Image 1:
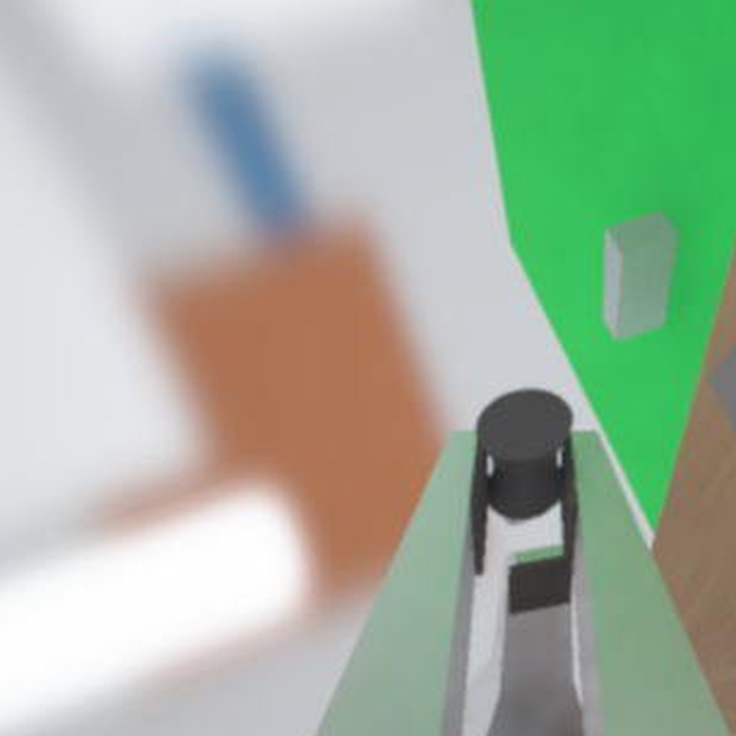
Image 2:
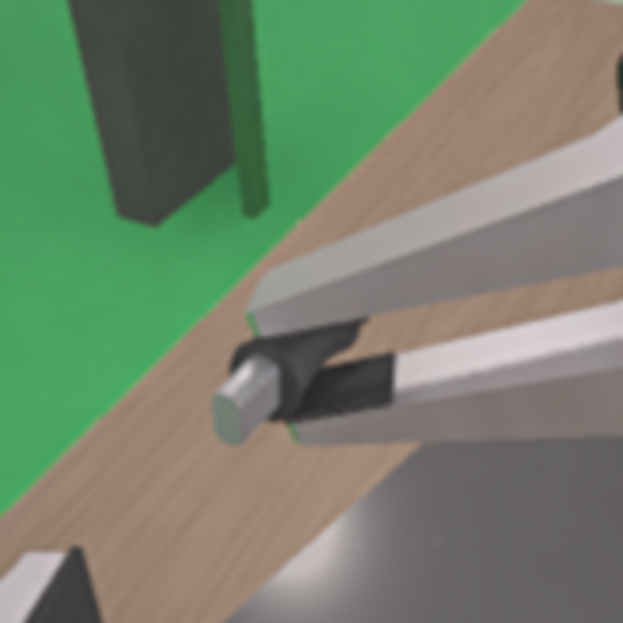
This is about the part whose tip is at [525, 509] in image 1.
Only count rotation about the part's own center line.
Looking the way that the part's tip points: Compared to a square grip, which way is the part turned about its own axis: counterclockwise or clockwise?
Counterclockwise
